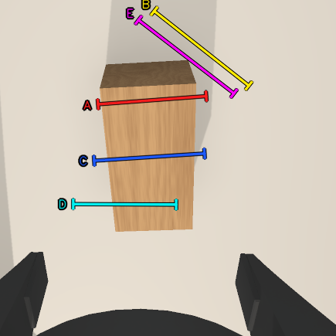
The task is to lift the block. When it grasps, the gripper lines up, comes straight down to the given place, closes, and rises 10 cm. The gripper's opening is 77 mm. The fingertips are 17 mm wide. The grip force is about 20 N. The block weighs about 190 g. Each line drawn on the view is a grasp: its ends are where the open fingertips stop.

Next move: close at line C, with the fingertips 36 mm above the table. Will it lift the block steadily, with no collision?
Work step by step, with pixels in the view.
Open fingertips: (94, 160) and (204, 153)
Way in: clear.
The fingers overlap it by 11 mm from their tips.
Width at the pads: 57 mm
Once gripped, the pads press on it head-on.
Weight: about 190 g
Center of mass: (150, 149), 1 mm horizontally from the middle of where it's gripped
The pads can hold that.
Answer: Yes.
